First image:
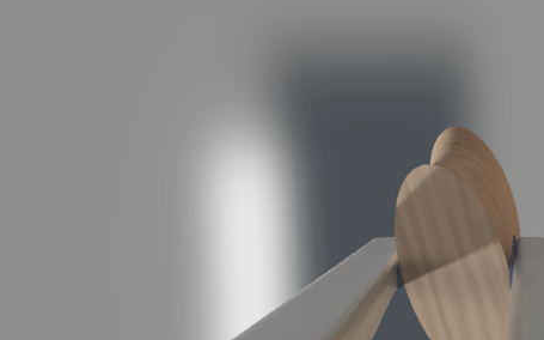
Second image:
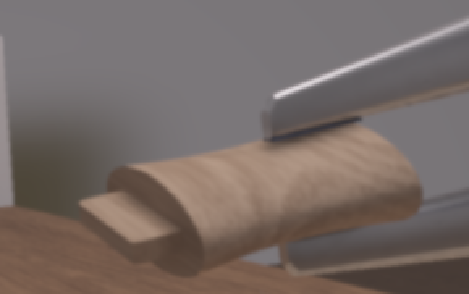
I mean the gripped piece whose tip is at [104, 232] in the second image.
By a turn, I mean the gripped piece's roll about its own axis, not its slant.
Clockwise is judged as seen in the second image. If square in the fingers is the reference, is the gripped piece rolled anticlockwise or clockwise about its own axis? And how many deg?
14.3° clockwise
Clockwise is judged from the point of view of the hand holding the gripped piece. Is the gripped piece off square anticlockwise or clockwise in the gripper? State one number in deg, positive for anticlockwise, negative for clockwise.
14.3
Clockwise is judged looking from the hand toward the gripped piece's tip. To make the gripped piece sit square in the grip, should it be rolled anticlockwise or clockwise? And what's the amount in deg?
14.3° clockwise
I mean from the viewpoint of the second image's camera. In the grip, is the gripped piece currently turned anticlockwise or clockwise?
clockwise
